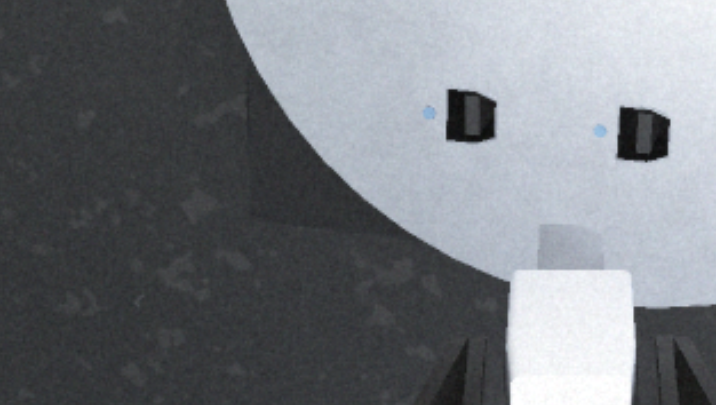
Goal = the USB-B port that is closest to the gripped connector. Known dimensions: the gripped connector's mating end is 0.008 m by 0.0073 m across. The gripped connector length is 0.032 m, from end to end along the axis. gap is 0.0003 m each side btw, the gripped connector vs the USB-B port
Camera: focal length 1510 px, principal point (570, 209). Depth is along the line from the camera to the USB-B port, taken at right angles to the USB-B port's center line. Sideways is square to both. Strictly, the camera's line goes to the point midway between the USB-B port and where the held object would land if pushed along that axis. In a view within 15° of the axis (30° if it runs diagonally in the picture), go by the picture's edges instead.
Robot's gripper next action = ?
Tilt the gripped connector's tail end 12.4° left and 2.4° towards the camera, pivoting on its tip. Move the gripped connector 2.3 mm right and 5.3 mm away from the camera. Then guide it straight in.
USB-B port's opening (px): (643, 135)
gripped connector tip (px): (570, 253)
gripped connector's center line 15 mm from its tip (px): (570, 324)
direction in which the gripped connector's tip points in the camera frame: [0.00, -0.48, 0.87]
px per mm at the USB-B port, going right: 6.5
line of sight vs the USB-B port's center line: 20.8°
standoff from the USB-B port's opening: 59.0 mm
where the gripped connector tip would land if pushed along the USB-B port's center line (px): (643, 99)
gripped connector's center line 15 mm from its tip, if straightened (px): (544, 309)
